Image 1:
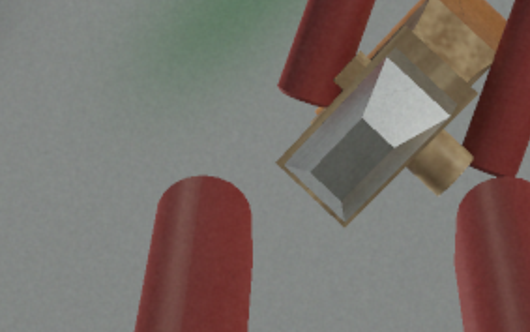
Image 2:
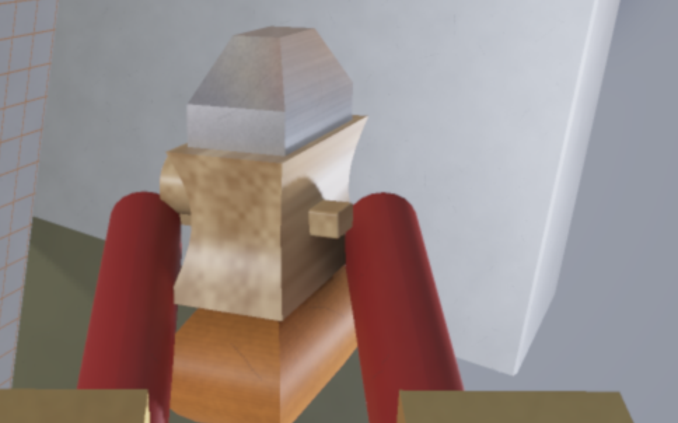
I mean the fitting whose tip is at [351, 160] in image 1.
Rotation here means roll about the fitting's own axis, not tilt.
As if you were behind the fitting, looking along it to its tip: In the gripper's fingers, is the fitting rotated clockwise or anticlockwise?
Anticlockwise
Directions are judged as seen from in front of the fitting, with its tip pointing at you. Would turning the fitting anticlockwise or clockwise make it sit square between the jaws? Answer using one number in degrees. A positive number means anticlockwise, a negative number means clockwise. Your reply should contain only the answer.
24
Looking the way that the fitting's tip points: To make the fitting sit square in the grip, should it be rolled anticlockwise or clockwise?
Clockwise
